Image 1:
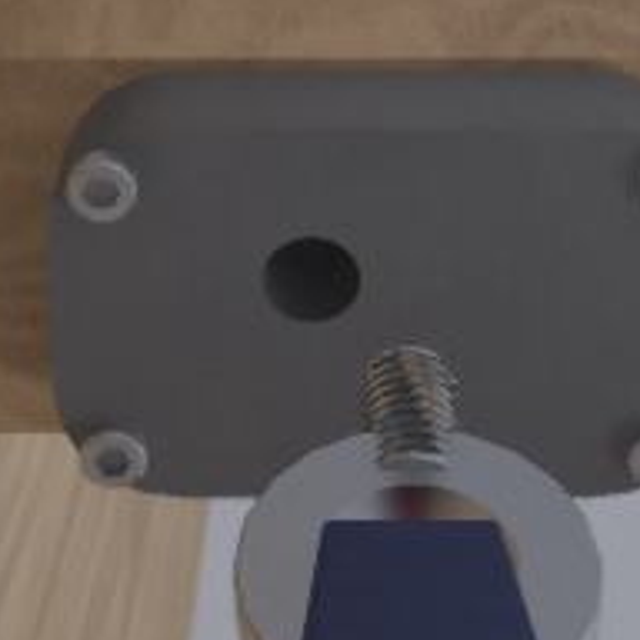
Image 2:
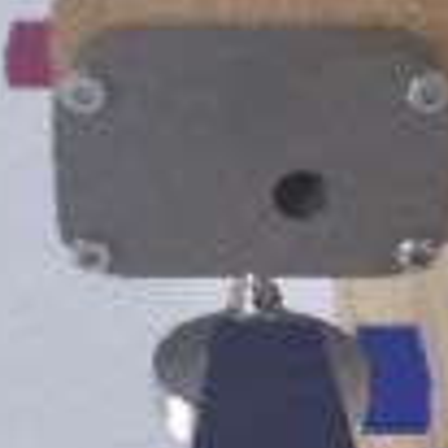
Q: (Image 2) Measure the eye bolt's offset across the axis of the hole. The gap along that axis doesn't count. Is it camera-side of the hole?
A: No.
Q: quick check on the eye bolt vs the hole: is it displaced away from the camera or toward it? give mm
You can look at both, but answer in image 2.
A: away from the camera, 2.7 mm
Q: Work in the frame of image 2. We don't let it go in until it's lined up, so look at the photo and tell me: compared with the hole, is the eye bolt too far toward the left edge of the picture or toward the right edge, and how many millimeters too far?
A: Toward the left edge, 8.4 mm
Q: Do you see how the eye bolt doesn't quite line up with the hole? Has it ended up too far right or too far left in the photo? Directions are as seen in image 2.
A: It's ended up too far left.
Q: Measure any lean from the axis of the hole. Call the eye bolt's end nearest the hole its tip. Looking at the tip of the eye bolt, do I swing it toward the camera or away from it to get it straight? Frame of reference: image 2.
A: Toward
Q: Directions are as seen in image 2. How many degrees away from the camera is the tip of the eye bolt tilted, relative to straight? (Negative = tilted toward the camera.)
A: 9.7°
